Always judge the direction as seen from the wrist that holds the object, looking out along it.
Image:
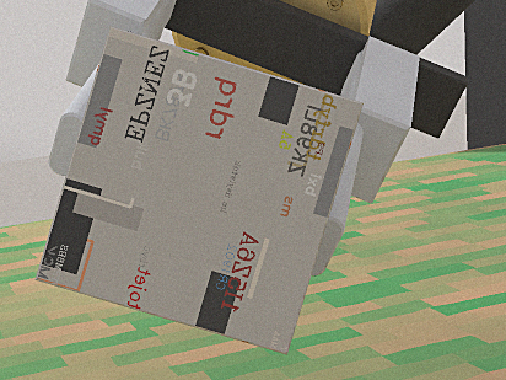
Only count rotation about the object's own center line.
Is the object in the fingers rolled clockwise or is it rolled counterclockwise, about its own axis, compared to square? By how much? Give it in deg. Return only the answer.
5 degrees clockwise

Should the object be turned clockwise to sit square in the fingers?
No
